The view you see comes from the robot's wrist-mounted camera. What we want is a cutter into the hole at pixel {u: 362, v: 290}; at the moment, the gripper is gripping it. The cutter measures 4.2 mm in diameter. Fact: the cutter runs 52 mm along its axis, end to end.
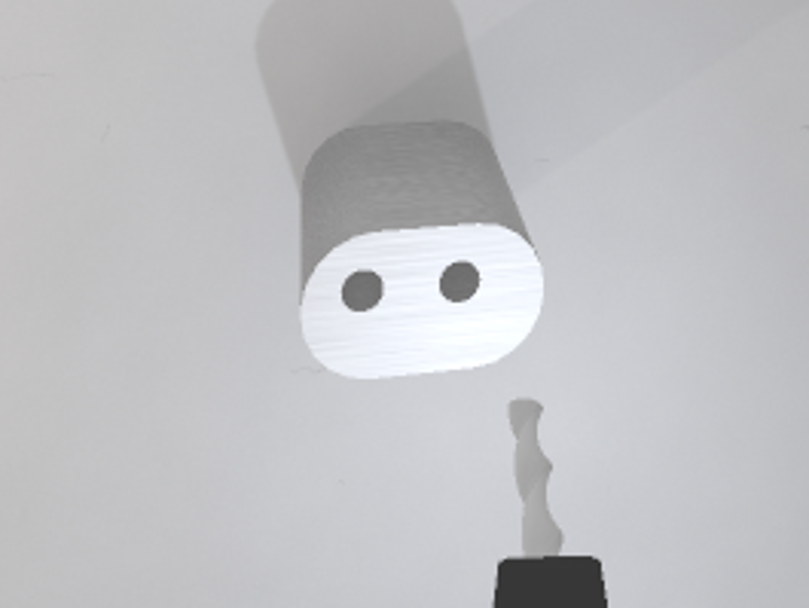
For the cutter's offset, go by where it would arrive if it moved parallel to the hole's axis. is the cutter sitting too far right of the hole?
yes
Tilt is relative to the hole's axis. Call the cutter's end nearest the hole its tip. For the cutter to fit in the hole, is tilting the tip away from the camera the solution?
No
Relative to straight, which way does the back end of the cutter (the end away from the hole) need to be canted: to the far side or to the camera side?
Far side
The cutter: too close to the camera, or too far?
Too far
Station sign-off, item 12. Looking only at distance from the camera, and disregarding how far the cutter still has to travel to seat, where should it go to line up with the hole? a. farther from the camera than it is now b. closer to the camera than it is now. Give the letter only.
b
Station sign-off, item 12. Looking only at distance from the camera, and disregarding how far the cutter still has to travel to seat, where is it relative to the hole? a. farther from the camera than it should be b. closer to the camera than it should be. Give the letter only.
a
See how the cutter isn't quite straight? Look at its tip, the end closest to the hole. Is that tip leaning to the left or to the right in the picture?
Right
